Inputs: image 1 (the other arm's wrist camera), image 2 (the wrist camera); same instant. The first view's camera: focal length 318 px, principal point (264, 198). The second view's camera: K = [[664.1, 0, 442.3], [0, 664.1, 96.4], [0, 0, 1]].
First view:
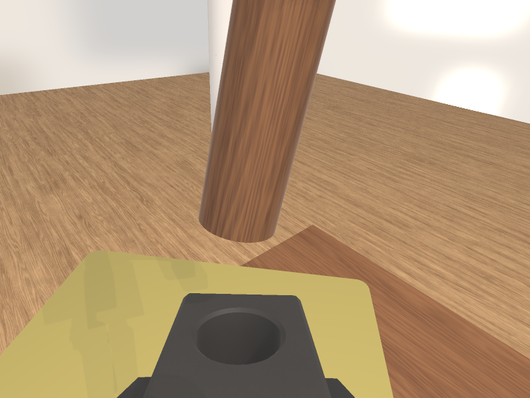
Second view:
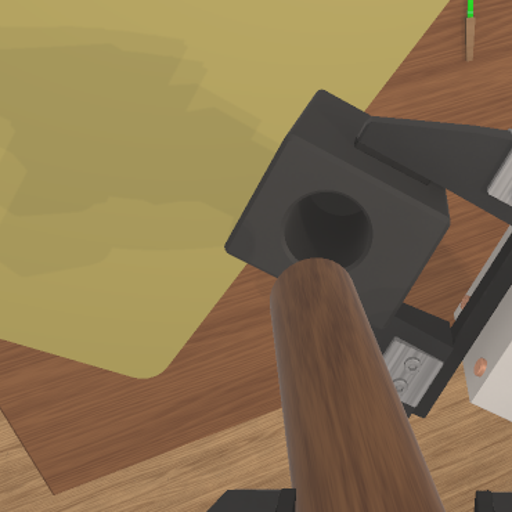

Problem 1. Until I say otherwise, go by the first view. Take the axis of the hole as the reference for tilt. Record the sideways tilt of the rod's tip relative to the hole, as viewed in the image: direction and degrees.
Left, 9°
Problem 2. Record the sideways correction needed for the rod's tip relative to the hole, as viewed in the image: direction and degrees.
Right, 9°
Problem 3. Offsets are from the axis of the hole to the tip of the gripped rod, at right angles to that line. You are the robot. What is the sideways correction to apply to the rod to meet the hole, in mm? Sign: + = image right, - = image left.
+1.4 mm
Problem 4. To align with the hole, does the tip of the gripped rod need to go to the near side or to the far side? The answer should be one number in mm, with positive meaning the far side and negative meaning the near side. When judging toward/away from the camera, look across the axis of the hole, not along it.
+1.5
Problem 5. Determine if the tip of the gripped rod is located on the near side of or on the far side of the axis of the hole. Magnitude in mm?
near side, 1.5 mm
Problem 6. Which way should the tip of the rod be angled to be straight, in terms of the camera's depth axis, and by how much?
Toward the camera, 12°
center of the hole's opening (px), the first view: (239, 332)
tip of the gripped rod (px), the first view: (237, 221)
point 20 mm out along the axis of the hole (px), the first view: (241, 258)
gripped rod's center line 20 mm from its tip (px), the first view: (255, 138)
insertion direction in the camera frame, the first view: [-0.05, 0.98, 0.19]
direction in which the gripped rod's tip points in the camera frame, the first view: [-0.22, 0.90, 0.37]
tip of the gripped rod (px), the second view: (312, 297)
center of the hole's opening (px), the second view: (326, 233)
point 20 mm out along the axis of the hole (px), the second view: (315, 269)
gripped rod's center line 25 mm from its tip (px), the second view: (328, 359)
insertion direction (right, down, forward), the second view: [-0.05, -0.21, 0.98]
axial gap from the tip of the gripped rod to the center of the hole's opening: 29.5 mm
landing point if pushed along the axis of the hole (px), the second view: (329, 240)
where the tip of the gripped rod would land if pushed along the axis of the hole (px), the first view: (233, 335)
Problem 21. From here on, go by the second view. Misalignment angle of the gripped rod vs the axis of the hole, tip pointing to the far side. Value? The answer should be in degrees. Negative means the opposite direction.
+6
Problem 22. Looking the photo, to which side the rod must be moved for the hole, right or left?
Left
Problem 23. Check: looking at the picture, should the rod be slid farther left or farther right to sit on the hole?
Farther left
